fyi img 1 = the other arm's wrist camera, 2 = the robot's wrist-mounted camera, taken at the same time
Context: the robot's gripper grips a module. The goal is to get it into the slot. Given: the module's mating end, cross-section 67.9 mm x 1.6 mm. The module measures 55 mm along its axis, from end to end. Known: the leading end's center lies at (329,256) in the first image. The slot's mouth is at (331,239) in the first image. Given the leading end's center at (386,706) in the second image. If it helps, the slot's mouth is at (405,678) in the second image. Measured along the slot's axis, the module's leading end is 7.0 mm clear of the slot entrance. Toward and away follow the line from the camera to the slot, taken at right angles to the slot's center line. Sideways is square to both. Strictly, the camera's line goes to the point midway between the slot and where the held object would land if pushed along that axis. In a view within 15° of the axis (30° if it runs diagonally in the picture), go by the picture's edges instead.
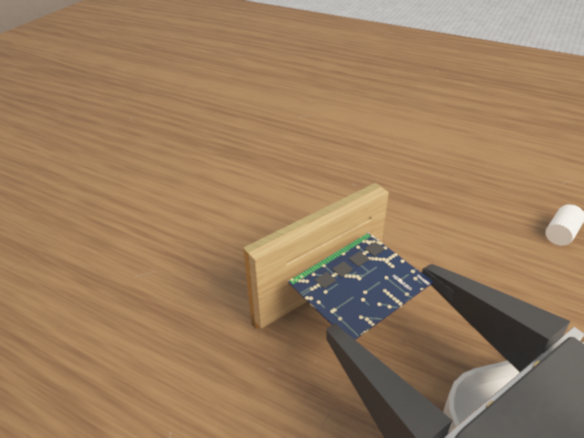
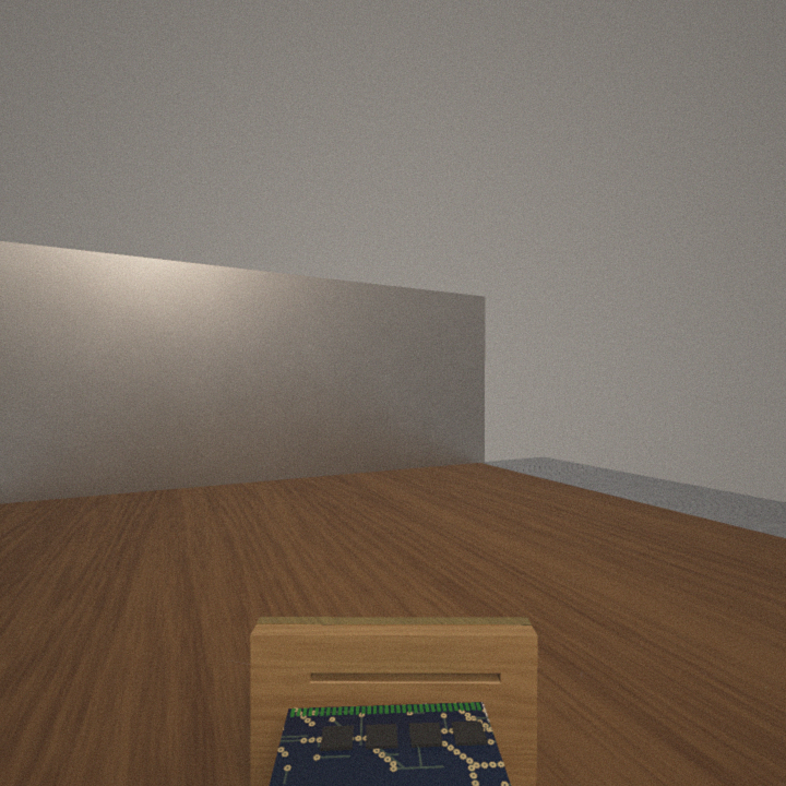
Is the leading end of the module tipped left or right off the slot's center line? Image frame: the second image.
Left
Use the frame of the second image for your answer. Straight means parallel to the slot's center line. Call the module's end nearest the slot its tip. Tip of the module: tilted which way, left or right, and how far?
2.6° to the left
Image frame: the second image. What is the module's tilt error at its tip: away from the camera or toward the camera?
The tip is off by 1.6° toward the camera.
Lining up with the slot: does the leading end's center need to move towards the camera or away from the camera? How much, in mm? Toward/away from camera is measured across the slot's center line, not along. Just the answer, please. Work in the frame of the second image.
5 mm towards
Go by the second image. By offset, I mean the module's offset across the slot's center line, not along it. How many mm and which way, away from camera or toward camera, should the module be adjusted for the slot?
5 mm toward the camera.
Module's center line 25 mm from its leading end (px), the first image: (357,279)
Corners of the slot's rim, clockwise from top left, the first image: (286,261), (371,216), (371,219), (287,264)
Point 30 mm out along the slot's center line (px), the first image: (362,266)
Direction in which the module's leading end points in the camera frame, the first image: [-0.62, -0.52, 0.59]
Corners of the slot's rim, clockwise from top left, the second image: (310,673), (500,674), (499,682), (310,682)
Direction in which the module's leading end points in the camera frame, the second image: [-0.05, -0.04, 1.00]
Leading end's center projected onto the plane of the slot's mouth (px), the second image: (386,693)
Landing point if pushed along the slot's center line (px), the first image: (322,250)
